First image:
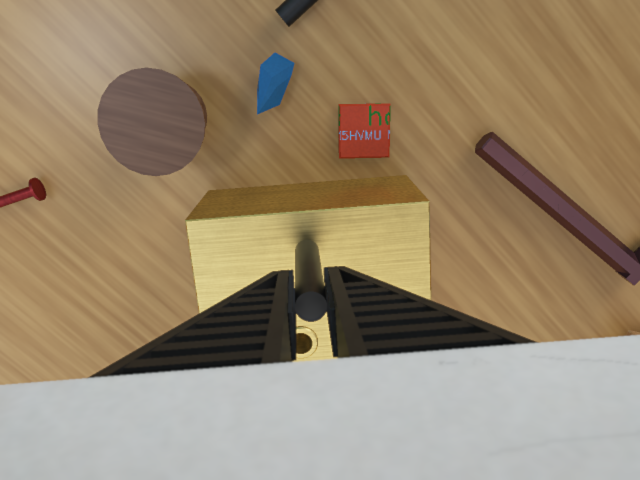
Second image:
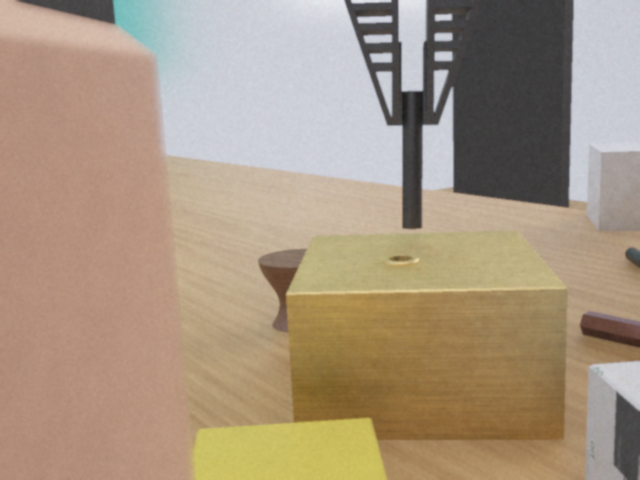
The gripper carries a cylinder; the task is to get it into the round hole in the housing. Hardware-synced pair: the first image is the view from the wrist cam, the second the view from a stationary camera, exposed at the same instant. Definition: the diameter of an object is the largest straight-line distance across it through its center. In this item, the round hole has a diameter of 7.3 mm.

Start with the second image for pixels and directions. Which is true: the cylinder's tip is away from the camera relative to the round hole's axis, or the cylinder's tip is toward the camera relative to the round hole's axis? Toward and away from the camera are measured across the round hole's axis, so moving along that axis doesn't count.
away

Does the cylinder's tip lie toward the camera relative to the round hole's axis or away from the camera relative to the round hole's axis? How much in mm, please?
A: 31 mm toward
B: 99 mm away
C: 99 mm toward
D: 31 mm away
D

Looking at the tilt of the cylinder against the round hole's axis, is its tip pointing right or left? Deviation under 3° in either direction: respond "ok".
ok

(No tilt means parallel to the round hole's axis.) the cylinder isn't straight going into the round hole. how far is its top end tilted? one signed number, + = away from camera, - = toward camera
+2.8°

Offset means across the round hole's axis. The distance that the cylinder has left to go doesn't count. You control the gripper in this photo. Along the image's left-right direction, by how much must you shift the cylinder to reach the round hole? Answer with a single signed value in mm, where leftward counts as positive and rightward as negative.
+4 mm
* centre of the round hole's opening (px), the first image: (300, 343)
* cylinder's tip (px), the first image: (306, 251)
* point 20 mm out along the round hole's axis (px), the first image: (299, 377)
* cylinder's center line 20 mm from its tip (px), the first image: (308, 271)
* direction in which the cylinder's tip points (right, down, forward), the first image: [-0.04, -0.24, 0.97]
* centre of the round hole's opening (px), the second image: (400, 258)
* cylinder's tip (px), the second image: (412, 227)
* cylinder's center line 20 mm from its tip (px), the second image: (412, 168)
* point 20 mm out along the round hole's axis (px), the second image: (399, 191)
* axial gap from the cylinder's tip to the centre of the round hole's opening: 3 mm
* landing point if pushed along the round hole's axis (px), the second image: (412, 236)
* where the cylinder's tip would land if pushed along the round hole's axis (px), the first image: (306, 247)

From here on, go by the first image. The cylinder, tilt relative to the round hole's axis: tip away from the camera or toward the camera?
away

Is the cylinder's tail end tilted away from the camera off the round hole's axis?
no
